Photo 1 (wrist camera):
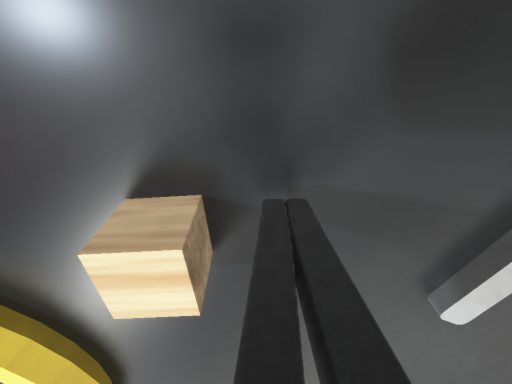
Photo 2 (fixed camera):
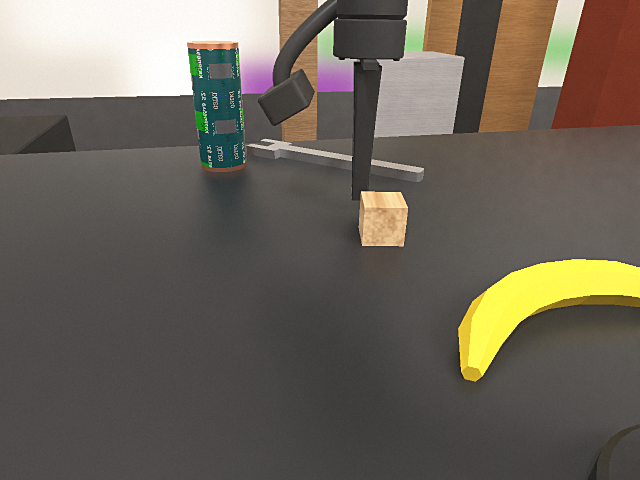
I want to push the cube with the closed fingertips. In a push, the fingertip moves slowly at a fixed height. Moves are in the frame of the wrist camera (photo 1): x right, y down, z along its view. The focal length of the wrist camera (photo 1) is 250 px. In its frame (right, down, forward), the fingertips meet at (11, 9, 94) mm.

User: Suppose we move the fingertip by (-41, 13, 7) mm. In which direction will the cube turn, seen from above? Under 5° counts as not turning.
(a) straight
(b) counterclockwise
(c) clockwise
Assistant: a

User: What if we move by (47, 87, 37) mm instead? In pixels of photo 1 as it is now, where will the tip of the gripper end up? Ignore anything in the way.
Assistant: (366, 375)
